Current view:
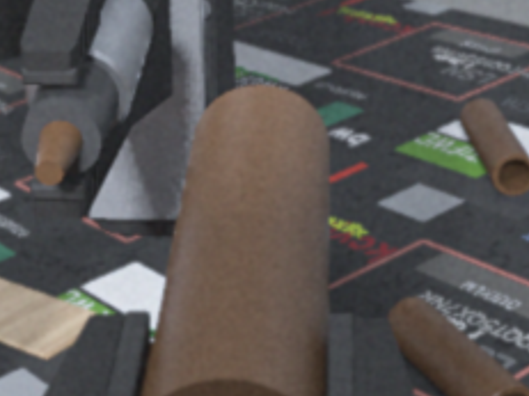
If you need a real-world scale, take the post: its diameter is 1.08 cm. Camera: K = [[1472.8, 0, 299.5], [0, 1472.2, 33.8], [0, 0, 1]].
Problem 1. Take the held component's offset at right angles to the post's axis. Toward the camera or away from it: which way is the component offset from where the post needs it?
Toward
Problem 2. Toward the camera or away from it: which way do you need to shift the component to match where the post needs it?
Away
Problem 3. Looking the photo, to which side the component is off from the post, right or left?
Right
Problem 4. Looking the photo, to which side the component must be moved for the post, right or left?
Left
